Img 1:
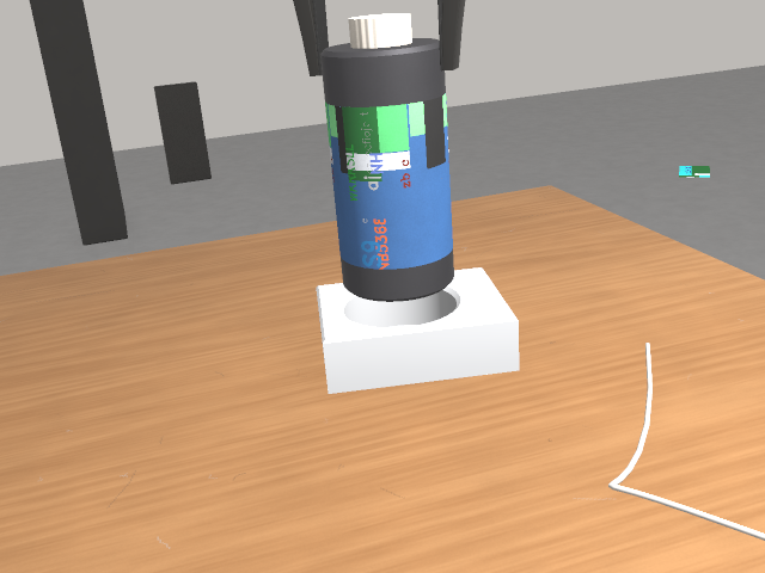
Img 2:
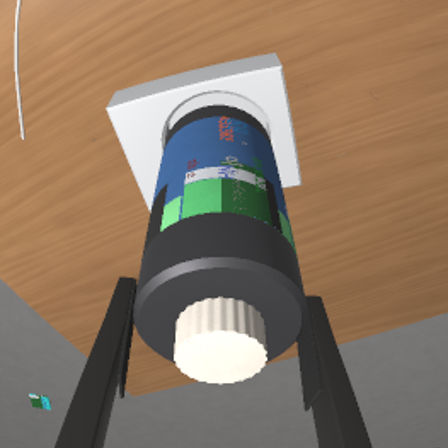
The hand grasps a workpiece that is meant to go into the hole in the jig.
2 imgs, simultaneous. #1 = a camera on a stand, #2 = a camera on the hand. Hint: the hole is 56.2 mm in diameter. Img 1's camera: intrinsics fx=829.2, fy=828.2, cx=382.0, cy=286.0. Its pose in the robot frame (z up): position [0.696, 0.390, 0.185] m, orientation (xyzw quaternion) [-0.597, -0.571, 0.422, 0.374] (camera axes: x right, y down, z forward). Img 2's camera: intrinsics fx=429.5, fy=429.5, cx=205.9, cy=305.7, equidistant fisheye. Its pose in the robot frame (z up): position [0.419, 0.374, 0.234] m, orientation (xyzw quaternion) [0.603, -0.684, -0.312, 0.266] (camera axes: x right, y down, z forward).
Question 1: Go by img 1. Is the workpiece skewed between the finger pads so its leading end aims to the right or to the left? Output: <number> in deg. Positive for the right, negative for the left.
0
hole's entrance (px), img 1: (399, 302)
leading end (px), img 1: (398, 281)
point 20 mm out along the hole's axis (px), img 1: (397, 264)
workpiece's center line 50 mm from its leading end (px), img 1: (391, 182)
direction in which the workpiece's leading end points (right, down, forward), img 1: [0.07, 0.93, 0.37]
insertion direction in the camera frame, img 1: [0.08, 0.93, 0.36]
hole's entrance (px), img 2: (218, 143)
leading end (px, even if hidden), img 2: (218, 152)
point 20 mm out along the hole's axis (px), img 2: (218, 161)
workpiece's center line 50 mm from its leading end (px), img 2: (219, 208)
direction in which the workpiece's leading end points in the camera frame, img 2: [0.01, -0.75, 0.67]
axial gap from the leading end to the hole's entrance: 1.1 cm
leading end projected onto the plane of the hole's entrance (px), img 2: (218, 143)
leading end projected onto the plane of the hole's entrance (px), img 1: (400, 302)
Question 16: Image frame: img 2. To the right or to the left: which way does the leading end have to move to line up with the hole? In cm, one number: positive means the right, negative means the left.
0.0
